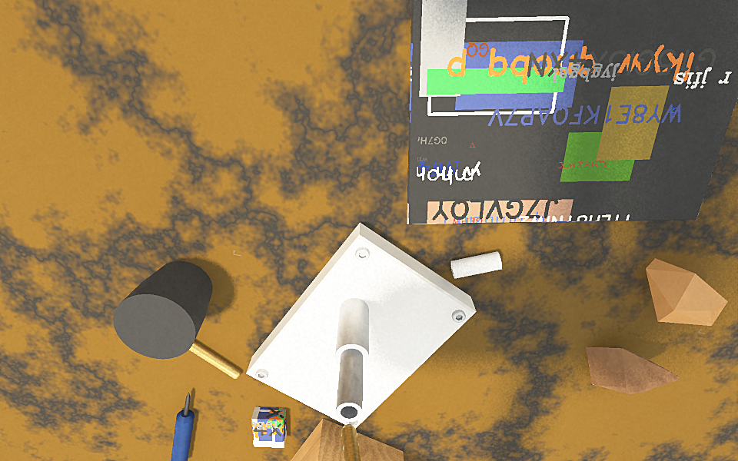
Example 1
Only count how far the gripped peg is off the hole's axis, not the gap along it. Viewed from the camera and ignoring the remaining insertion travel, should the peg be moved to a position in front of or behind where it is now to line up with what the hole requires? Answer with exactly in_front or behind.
in_front
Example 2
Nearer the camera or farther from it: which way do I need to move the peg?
Nearer the camera.
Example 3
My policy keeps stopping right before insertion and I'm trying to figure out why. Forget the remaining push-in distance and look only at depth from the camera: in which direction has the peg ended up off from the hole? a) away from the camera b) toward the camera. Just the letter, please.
a
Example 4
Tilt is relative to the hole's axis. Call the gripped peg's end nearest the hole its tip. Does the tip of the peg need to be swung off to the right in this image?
Yes.
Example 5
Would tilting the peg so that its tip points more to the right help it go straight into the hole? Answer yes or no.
yes
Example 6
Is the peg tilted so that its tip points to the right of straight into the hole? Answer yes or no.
no
